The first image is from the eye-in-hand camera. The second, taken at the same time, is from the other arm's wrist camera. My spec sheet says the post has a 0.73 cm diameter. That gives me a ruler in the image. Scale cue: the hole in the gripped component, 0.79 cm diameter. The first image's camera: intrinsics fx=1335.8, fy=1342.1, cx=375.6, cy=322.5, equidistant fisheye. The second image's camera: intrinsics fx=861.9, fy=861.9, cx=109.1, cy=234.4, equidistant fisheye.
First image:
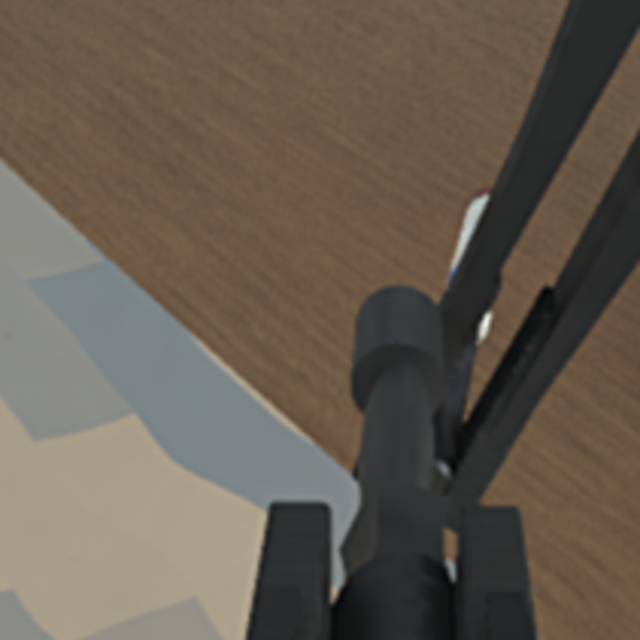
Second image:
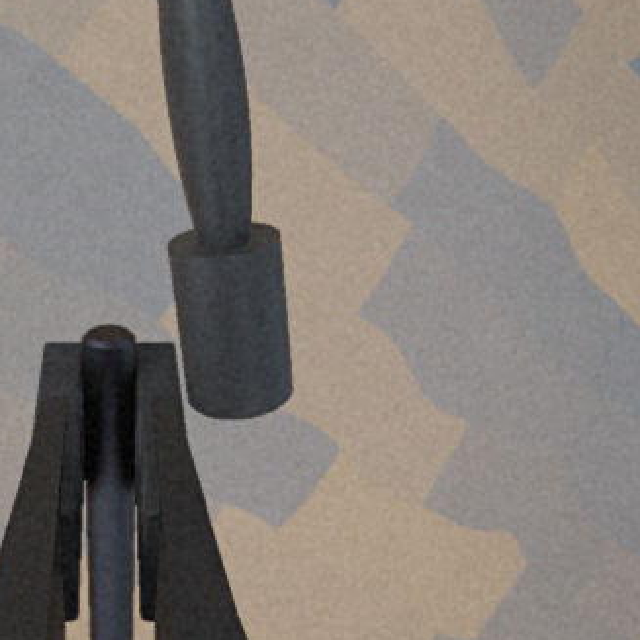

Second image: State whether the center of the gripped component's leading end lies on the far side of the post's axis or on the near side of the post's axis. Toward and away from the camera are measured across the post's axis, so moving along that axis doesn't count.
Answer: Near side

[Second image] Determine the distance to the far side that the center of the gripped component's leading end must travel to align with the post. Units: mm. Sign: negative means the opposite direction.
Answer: 18.8

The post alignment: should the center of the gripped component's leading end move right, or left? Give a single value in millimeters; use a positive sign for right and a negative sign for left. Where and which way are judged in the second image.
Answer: -16.2
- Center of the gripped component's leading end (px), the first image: [398, 324]
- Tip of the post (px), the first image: [426, 481]
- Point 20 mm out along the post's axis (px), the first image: [410, 549]
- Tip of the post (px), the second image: [108, 332]
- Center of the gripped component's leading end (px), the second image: [240, 394]
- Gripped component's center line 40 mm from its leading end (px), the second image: [198, 34]
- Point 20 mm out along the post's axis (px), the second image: [107, 186]
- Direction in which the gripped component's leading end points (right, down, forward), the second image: [0.15, 0.95, 0.28]
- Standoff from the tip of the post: 0.9 mm
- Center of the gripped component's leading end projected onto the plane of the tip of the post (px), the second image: [239, 401]
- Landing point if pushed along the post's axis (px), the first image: [399, 322]

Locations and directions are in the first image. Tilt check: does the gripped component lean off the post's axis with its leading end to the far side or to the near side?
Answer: Near side

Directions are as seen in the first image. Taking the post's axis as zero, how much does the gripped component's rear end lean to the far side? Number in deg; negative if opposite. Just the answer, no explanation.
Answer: 3
